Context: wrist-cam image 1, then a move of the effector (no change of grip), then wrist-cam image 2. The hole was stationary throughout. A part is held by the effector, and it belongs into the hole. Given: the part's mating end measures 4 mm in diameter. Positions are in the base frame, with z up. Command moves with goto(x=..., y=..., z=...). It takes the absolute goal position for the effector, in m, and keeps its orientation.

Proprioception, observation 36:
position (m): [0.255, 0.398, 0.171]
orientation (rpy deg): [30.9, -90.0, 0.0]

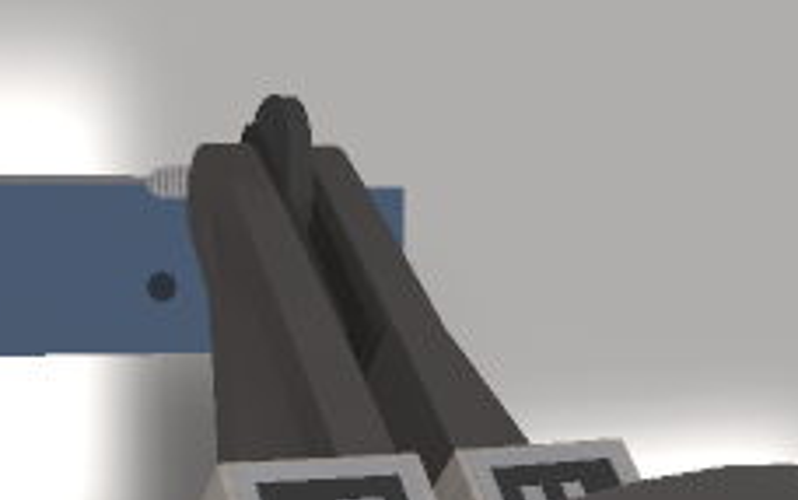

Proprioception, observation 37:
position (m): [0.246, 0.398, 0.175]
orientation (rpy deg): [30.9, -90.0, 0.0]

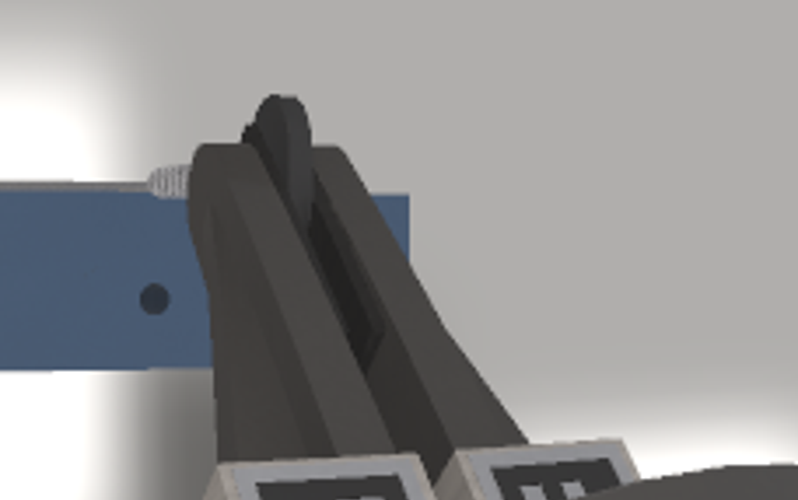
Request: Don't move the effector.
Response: goto(x=0.246, y=0.398, z=0.175)

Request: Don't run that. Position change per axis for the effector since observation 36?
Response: [-0.009, 0.000, 0.004]

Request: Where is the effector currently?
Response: [0.246, 0.398, 0.175]
